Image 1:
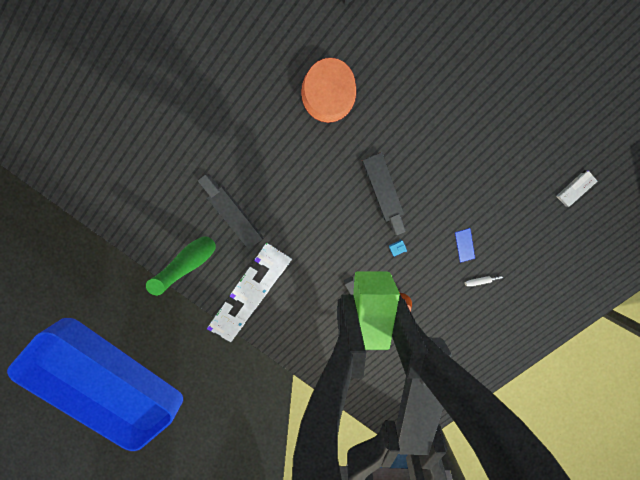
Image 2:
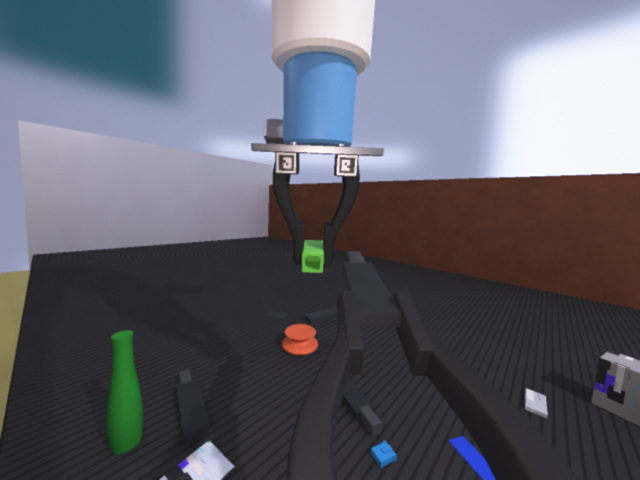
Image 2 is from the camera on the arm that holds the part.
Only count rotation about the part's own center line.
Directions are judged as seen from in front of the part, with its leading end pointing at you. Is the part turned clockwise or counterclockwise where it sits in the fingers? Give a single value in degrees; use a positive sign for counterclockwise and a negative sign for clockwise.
0
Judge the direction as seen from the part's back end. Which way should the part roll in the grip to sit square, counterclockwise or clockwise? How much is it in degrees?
0°
